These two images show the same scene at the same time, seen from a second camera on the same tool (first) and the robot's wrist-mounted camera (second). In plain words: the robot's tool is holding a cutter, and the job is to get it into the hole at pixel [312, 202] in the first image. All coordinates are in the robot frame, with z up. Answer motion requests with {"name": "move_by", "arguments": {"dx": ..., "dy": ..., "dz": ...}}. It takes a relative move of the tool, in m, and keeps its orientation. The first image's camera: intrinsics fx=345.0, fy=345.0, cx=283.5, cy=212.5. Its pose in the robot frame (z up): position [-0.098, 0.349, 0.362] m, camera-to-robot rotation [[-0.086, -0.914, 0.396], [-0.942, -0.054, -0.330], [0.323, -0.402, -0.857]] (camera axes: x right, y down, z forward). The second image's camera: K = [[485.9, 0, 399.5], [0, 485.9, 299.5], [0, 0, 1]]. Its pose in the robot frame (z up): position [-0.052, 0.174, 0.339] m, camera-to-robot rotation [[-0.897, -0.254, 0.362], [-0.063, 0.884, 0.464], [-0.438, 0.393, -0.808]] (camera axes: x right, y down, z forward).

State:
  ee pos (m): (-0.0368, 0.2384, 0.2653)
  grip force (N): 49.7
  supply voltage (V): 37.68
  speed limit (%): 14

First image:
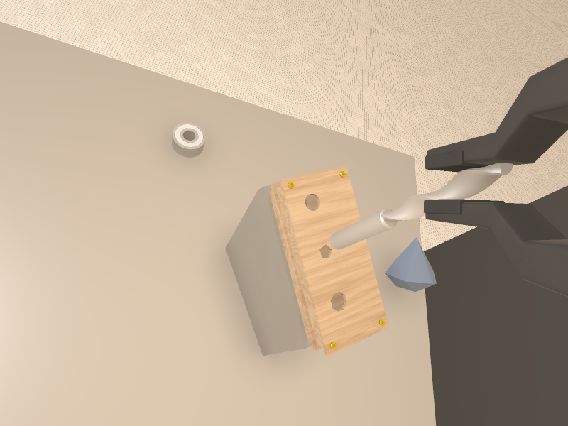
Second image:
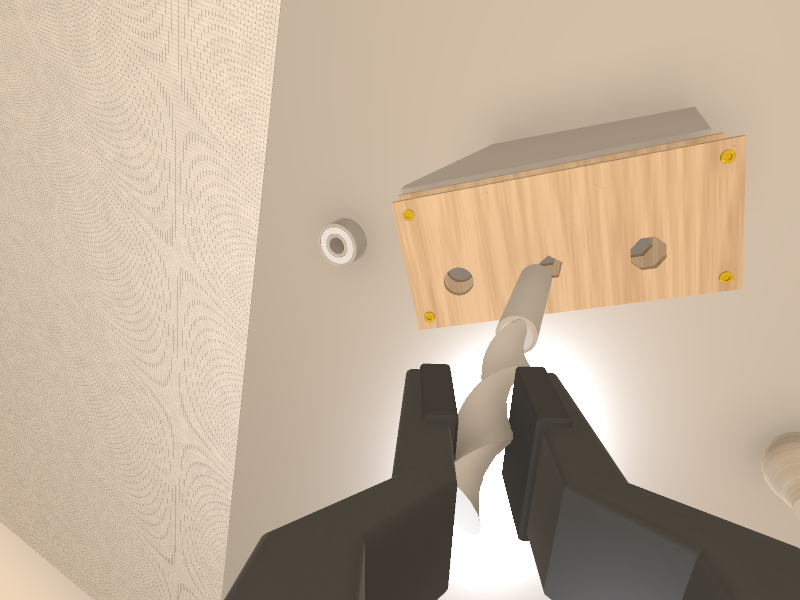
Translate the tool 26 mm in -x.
{"name": "move_by", "arguments": {"dx": -0.0260, "dy": 0.0000, "dz": 0.0000}}
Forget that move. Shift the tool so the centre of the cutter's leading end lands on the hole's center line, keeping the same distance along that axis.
{"name": "move_by", "arguments": {"dx": 0.0253, "dy": 0.0096, "dz": 0.0084}}
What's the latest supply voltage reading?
37.68 V
